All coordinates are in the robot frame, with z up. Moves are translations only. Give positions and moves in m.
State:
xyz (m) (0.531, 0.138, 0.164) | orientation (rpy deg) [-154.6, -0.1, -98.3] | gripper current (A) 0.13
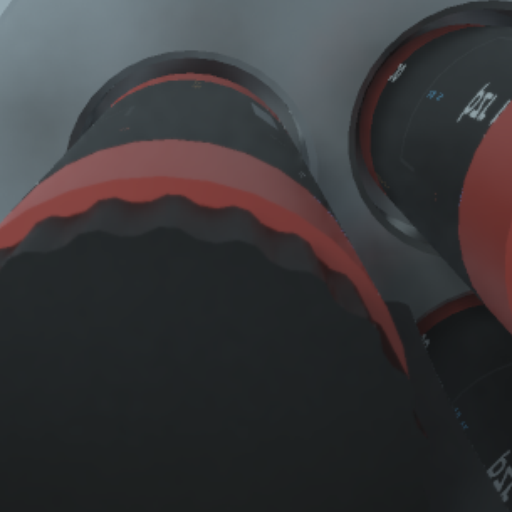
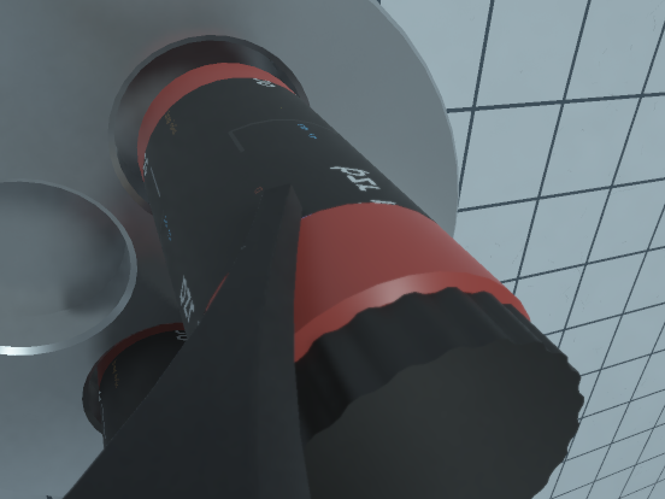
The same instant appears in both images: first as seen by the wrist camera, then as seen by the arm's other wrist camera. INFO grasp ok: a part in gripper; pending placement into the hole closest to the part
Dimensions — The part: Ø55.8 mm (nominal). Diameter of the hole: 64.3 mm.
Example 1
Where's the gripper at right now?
(0.531, 0.138, 0.164)

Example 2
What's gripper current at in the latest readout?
0.13 A
